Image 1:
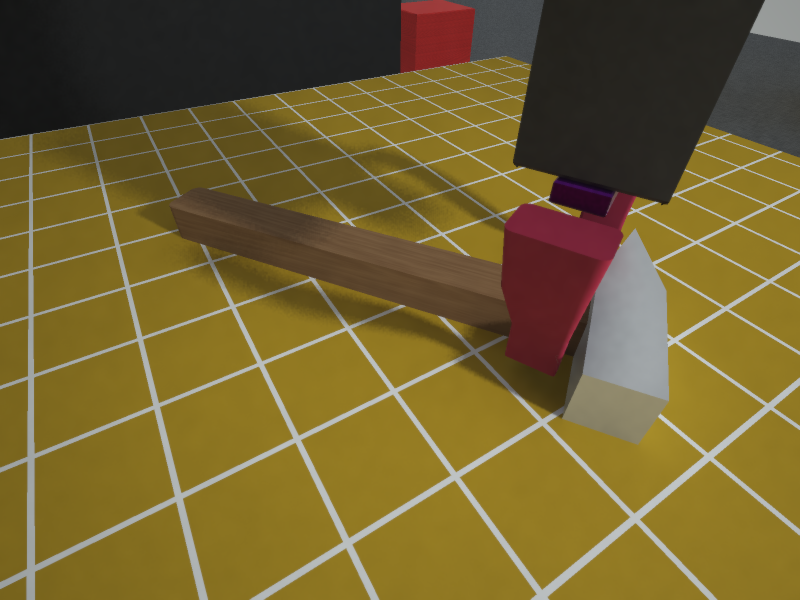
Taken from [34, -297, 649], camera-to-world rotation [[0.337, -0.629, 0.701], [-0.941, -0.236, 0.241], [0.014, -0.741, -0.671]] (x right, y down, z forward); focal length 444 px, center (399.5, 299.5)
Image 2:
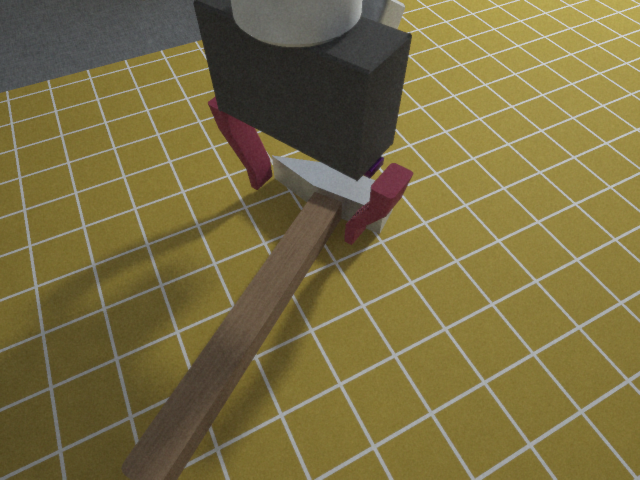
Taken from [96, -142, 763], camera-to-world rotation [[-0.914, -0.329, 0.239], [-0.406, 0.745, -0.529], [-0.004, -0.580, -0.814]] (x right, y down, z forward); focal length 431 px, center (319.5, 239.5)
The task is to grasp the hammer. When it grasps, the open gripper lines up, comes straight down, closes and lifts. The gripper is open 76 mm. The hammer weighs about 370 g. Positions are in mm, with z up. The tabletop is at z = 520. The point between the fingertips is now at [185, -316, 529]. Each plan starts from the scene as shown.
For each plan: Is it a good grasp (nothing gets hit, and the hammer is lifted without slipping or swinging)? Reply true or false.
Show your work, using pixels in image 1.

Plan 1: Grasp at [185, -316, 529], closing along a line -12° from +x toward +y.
Open fingertips: [534, 354] and [590, 249]
Their height above the table: 9 mm
Way in: clear.
The fingers overlap it by 14 mm from their tips.
Width at the pads: 21 mm
Once gripped, the pads press on it head-on.
Weight: about 370 g
Center of mass: [580, 320], 9 mm horizontally from the middle of where it's gripped
The pads can hold that.
Answer: true

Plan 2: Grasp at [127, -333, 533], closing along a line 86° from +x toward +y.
Open fingertips: [488, 377] and [755, 467]
Their height above the table: 13 mm
Way in: clear.
The fingers overlap it by 11 mm from their tips.
Width at the pads: 23 mm
Once gripped, the pads press on it head-on.
Weight: about 370 g
Center of mass: [580, 320], 39 mm horizontally from the middle of where it's gripped
The pads can hold that.
Answer: true

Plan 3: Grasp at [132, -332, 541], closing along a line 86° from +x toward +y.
Open fingertips: [493, 350] and [765, 437]
Their height above the table: 21 mm
Way in: clear.
The fingers overlap it by 3 mm from their tips.
Width at the pads: 23 mm
Once gripped, the pads press on it head-on.
Weight: about 370 g
Center of mass: [580, 320], 37 mm horizontally from the middle of where it's gripped
The pads can hold that.
Answer: true
